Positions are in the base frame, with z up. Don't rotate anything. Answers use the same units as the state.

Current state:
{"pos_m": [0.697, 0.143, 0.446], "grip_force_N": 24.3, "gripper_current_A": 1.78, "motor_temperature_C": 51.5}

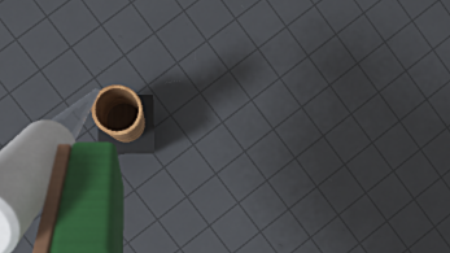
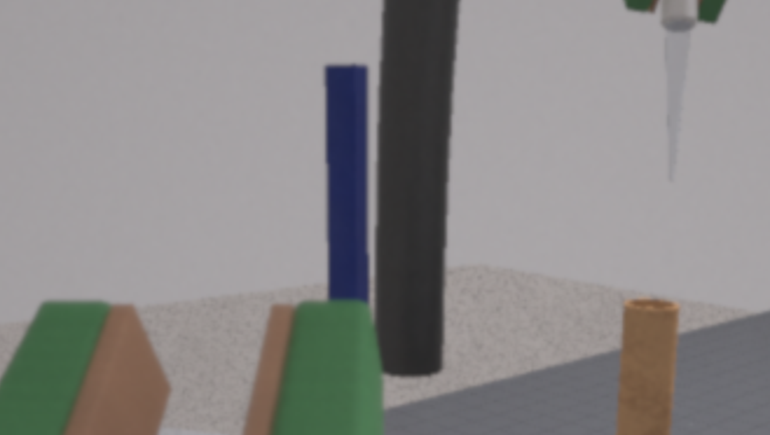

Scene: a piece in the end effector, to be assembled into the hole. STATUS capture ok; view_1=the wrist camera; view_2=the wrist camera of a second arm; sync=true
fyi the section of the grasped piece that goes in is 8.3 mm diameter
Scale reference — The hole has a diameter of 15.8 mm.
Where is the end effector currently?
[0.697, 0.143, 0.446]
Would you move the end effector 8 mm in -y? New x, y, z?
[0.697, 0.135, 0.446]
